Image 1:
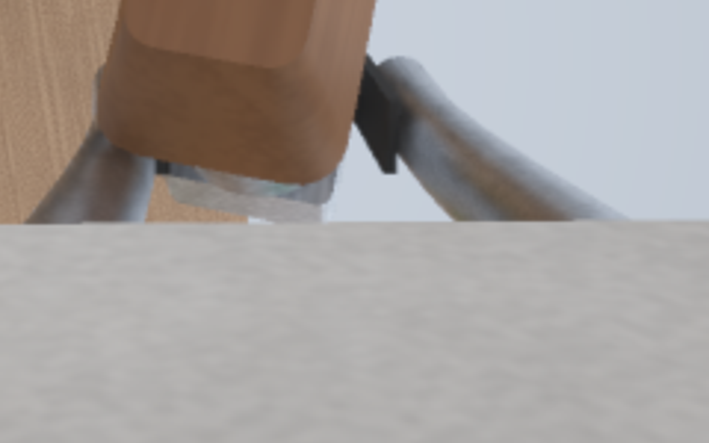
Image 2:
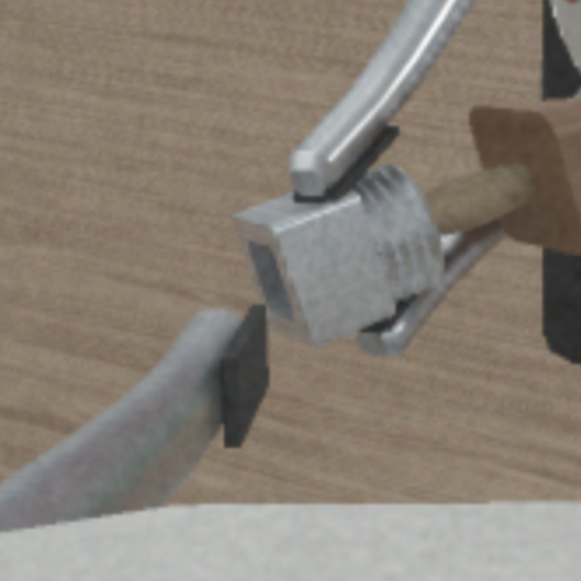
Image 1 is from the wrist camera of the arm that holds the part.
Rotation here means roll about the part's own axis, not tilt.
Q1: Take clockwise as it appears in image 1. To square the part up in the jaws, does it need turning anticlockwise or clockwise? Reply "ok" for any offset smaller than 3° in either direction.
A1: Anticlockwise
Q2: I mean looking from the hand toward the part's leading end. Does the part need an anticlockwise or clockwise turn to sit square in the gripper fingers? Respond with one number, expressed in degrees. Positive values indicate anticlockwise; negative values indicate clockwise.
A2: 14
